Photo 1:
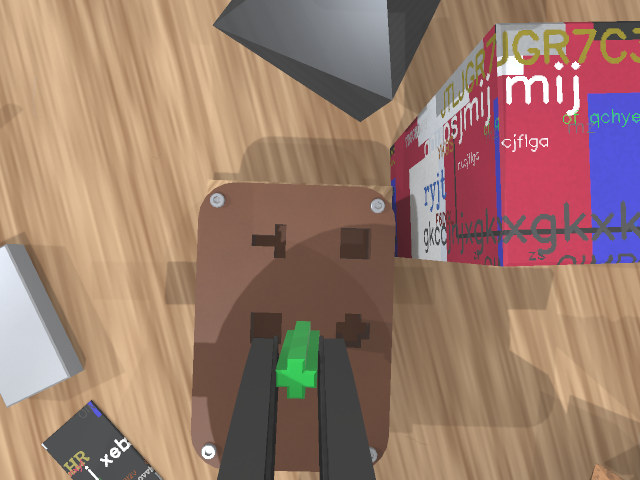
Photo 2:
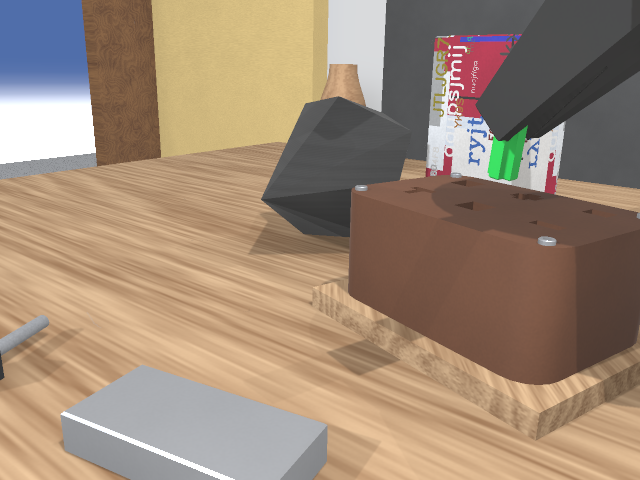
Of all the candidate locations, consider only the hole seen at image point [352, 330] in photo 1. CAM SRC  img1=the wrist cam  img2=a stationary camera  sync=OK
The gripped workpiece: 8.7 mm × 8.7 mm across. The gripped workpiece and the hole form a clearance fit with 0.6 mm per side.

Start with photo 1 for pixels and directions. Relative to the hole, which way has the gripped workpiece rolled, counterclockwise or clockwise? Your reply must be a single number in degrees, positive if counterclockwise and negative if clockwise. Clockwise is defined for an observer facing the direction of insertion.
1

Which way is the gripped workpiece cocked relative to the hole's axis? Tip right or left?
Right

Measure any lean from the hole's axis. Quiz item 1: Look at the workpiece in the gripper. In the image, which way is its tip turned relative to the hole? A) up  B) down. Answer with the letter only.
A

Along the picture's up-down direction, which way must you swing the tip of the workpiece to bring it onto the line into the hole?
Downward

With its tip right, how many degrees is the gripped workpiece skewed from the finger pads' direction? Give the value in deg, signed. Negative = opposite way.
4

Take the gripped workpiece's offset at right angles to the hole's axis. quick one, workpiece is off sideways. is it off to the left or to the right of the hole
to the left

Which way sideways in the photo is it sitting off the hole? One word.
left
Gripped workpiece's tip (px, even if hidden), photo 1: (303,336)
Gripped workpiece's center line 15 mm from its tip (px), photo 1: (300,356)
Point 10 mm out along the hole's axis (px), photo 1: (357,337)
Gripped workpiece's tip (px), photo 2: (501,177)
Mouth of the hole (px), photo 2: (526,196)
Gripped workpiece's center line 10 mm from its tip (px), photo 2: (507,145)
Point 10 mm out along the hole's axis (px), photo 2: (530,166)
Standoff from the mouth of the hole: 8.0 mm
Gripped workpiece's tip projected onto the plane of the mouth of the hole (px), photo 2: (499,202)
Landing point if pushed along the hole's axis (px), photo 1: (303,330)

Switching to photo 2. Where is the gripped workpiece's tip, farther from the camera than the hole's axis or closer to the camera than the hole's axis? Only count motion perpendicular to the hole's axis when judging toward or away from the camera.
Closer

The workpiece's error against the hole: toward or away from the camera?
Toward
